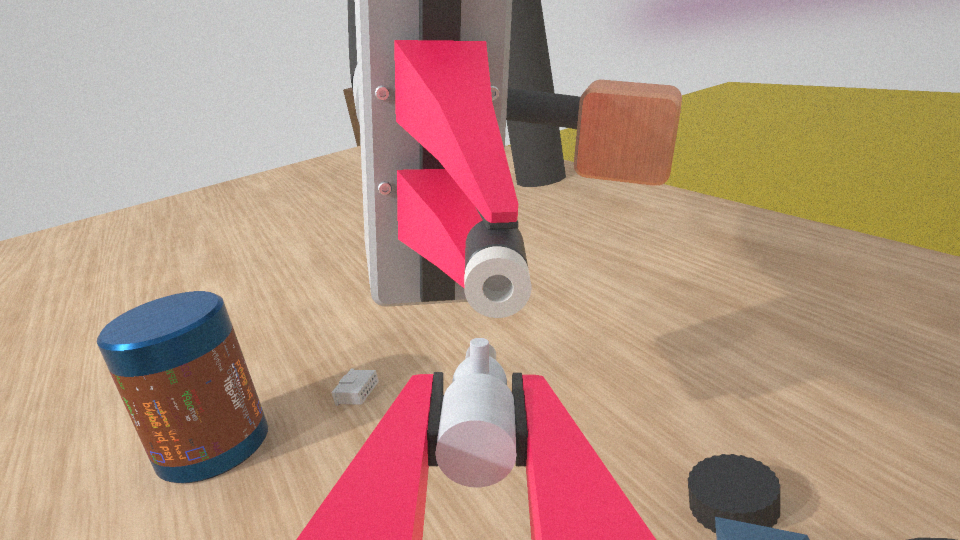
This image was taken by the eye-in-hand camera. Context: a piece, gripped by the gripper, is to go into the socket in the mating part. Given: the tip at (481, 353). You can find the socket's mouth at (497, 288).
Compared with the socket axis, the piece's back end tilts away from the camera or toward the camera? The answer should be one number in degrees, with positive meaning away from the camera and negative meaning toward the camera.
-4
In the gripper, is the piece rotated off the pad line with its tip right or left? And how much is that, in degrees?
Right, 2 deg
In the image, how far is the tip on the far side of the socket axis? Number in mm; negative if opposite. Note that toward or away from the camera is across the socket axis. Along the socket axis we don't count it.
7.9
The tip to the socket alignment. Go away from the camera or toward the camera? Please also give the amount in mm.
Toward, 7.9 mm
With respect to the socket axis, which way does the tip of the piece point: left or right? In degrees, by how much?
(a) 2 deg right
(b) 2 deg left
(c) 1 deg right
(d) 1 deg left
a
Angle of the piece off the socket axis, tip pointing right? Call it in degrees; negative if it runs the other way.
2
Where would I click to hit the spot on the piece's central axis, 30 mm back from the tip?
(476, 447)
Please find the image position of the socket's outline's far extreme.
(498, 302)
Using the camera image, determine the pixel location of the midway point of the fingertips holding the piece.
(477, 387)
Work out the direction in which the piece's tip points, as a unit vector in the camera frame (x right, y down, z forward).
[0.02, -0.37, 0.93]
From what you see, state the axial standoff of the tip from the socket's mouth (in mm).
12.0 mm
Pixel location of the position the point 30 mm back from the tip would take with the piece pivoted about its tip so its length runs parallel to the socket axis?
(483, 458)
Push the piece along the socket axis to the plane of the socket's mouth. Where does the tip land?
(480, 323)
